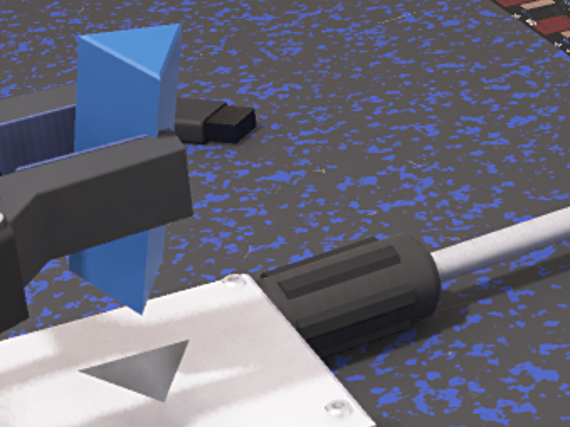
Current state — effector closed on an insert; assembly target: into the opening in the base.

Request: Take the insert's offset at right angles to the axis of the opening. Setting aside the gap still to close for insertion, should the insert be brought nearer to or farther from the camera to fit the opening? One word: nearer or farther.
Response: nearer

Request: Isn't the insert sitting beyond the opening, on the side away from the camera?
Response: Yes

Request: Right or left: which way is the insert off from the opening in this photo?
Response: It's off to the left.

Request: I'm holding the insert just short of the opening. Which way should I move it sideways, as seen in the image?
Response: Right.

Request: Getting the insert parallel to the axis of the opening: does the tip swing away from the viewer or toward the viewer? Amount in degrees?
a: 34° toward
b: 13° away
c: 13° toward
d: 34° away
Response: c

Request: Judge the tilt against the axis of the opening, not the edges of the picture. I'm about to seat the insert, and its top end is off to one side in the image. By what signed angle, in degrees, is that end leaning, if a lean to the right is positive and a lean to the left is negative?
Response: 11°

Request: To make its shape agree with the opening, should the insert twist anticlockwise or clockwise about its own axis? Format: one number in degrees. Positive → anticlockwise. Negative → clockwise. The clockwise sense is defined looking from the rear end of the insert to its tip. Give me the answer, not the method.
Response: 0
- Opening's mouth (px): x=143, y=370
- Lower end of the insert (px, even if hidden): x=124, y=282
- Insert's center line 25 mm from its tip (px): x=131, y=186
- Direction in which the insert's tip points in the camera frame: [-0.03, 0.78, 0.63]
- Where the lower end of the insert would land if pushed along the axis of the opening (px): x=138, y=362
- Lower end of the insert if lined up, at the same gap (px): x=129, y=289
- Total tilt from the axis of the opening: 17°
